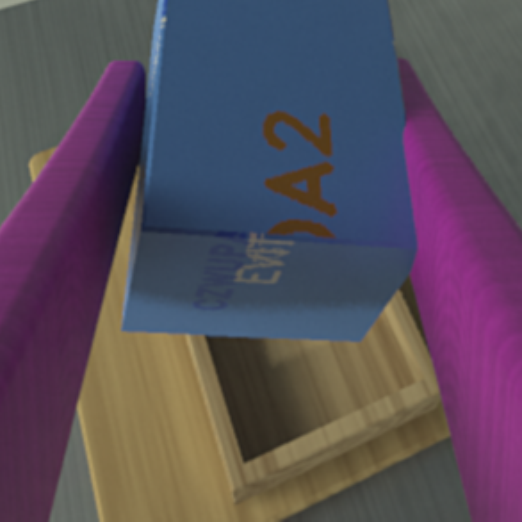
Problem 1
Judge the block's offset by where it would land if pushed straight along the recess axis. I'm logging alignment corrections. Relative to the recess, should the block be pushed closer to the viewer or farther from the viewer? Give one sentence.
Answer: It should be pushed closer to the viewer.
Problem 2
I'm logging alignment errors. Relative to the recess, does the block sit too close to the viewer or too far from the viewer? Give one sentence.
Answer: It sits too far from the viewer.
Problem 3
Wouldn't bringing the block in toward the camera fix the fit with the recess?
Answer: Yes
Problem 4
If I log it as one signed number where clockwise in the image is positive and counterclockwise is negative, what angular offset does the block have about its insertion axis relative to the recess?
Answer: 21°
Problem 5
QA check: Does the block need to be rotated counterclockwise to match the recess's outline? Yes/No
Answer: Yes
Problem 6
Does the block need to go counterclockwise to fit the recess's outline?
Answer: Yes
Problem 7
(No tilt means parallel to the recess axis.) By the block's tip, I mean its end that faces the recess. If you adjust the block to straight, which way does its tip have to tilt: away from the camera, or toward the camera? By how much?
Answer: Away from the camera, 3 degrees
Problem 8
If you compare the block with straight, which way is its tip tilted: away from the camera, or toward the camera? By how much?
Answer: Toward the camera, 3 degrees
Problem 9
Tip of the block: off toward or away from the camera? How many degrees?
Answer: Toward, 3°
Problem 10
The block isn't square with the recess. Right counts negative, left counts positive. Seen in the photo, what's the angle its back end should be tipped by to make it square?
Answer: 10°
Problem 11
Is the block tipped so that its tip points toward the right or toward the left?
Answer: Its tip points toward the left.
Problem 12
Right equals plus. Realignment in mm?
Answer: 7.8 mm
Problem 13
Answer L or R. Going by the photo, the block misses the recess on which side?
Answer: L
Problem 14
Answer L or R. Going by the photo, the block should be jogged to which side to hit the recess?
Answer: R
